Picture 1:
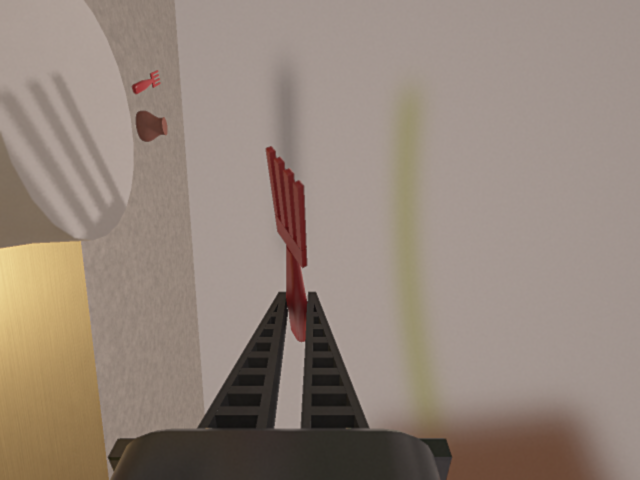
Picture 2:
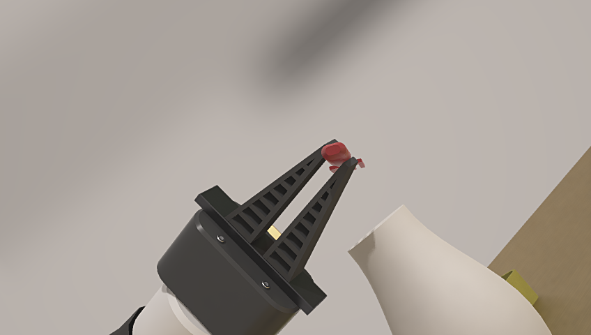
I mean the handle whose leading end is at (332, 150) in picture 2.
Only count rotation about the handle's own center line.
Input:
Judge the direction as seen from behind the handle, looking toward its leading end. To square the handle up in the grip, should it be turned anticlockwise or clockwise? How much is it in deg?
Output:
Clockwise, 31 degrees
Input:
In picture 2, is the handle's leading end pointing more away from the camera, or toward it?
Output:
Toward
